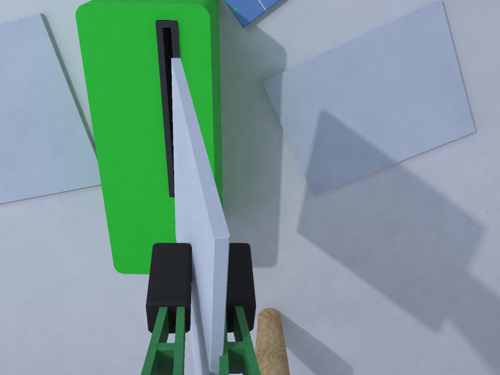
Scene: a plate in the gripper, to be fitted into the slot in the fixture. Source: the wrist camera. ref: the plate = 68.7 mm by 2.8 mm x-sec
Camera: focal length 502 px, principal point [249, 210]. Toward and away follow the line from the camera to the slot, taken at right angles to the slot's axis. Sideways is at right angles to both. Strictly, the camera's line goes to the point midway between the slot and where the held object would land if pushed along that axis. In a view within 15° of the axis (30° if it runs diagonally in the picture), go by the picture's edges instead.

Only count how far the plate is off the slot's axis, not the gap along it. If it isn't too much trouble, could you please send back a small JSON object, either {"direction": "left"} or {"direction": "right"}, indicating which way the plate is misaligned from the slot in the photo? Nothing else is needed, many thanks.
{"direction": "right"}

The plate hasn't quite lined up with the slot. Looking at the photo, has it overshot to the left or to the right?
It has overshot to the right.

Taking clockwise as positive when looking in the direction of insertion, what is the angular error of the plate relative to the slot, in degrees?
3°

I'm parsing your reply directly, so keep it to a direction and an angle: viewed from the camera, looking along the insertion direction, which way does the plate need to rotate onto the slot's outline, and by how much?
counterclockwise 3°

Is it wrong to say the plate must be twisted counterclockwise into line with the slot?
No

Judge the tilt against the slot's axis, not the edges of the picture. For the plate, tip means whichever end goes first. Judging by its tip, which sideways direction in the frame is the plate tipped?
Left

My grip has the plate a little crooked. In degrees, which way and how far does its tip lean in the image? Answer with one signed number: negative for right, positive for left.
14°

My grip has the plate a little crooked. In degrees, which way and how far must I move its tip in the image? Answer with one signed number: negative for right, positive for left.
-14°
